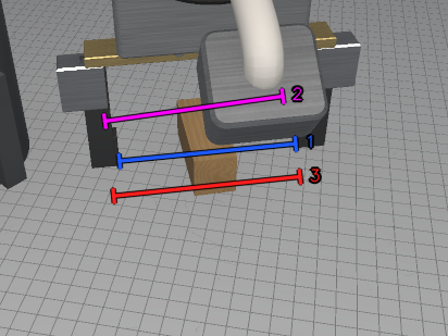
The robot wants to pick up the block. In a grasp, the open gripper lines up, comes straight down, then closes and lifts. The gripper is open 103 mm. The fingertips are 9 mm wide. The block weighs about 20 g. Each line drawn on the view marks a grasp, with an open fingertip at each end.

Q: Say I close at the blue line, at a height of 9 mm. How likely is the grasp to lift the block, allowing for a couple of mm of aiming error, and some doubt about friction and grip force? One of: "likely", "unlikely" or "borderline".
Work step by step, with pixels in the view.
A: Open fingertips: (119, 161) and (295, 143)
Way in: clear.
The fingers overlap it by 16 mm from their tips.
Width at the pads: 23 mm
Once gripped, the pads press on it head-on.
Weight: about 20 g
Center of mass: (205, 143), 4 mm horizontally from the middle of where it's gripped
The pads can hold that.
Answer: likely
